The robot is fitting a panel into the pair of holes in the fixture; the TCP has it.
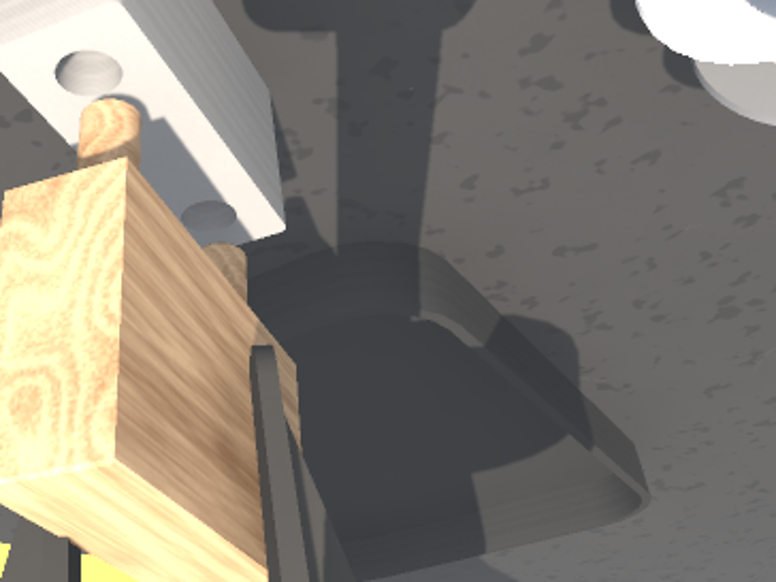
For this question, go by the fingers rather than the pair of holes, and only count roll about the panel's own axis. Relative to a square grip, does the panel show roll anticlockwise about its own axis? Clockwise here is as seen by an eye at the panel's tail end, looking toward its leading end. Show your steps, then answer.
Across its leading end, its midline runs from [147, 197] to [195, 184]
Square in the fingers, that would run from [144, 191] to [197, 191]
So it's rolled about 24° anticlockwise
=> Yes
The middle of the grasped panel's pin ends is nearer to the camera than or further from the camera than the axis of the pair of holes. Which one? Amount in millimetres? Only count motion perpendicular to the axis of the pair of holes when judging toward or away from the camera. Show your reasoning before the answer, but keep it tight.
Leading end at [170, 191], pair of holes at [154, 152]
Gap along the axis ≈ 2.8 mm
Pushed straight in, it lands at [170, 173]
Its miss has a component of 22.3 px further from the camera
Scale that way ≈ 4.73 px/mm
Offset = 22.3 / 4.73 = 4.7 mm
=> Further, 4.7 mm
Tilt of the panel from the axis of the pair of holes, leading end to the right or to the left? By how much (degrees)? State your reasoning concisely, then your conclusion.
Leading end at [170, 191]
30 mm back along its center line: [168, 403]
If it were straight, that would be at [180, 403]
The difference has a component of 12.0 px to the left
At about 8.78 px/mm, that's 12.0 / 8.78 = 1.4 mm
Its tail end leans asin(1.4 / 30) = 3° that way, so its leading end points to the right
=> Right, 3°
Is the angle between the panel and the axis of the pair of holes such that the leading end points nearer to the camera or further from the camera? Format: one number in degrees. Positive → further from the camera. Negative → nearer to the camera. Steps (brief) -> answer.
If it were straight, the panel would be seen about 54° from end-on
It's seen about 54° from end-on
Its tail end leans 54 - 54 = 0°
=> 0
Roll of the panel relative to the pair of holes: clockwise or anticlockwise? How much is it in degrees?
Clockwise, 2°
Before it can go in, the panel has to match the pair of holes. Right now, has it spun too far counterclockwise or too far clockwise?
clockwise
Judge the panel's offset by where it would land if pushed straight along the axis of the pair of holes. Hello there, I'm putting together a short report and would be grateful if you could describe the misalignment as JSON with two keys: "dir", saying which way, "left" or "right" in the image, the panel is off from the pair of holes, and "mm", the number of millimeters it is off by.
{"dir": "right", "mm": 1.9}
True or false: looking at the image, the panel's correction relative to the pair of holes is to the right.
False
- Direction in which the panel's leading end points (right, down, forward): [-0.01, -0.82, 0.57]
